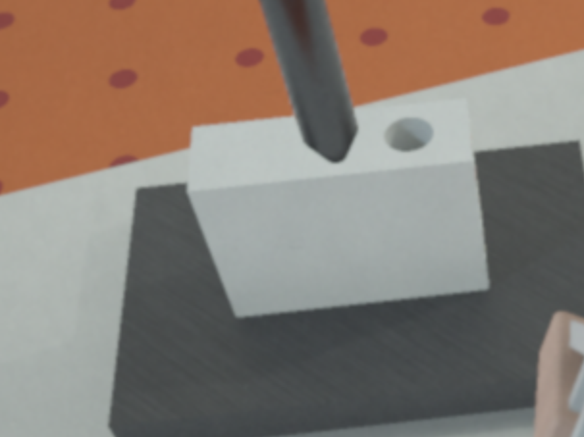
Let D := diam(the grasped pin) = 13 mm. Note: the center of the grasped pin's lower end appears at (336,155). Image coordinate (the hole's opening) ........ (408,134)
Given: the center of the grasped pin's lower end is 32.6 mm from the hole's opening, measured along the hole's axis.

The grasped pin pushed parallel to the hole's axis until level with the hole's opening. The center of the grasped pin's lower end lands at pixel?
(359,250)
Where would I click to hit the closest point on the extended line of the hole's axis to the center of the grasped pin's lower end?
(391,36)
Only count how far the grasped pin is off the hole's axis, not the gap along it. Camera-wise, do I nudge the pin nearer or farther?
farther
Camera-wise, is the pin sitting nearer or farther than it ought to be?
nearer
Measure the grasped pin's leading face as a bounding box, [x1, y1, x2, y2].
[325, 147, 347, 163]
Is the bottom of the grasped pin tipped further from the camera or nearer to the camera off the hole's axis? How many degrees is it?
1.4° further
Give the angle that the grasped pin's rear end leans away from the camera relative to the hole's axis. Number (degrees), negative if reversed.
-1.4
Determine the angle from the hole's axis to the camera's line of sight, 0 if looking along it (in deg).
47.7
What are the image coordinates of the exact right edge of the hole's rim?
(433,129)
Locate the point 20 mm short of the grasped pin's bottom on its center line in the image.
(318,90)
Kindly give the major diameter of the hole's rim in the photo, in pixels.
50
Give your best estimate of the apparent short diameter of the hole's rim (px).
34
